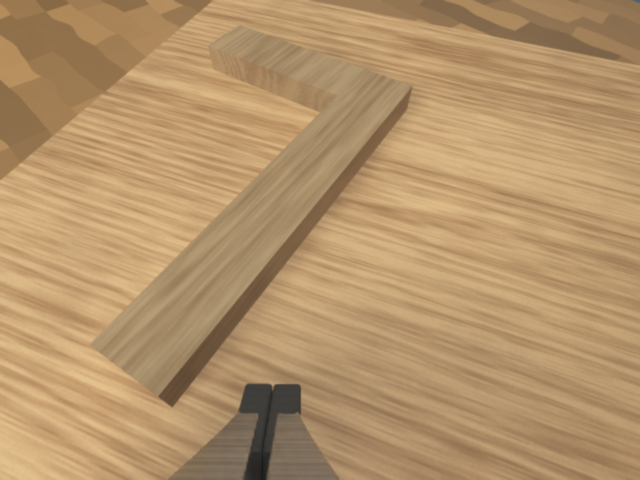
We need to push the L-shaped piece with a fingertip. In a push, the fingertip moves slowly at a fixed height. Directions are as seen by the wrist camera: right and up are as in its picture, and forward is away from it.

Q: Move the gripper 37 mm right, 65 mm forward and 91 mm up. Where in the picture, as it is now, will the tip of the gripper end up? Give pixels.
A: [375, 135]

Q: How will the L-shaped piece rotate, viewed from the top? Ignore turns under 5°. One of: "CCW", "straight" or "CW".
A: straight

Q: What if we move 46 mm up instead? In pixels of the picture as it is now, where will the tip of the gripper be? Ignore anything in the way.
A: [273, 235]
